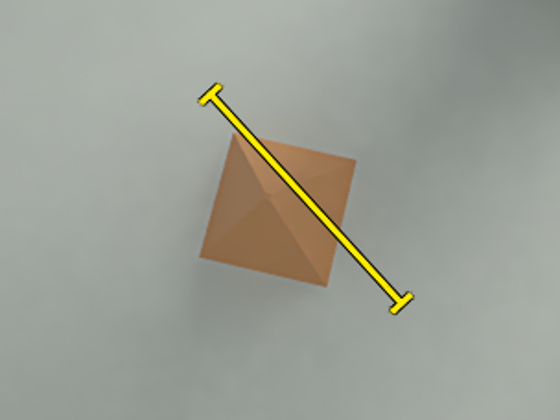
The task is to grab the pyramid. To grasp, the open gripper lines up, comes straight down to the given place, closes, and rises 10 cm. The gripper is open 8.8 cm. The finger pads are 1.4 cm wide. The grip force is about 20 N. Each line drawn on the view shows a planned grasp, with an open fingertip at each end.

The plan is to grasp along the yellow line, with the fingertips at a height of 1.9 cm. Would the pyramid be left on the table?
Yes.
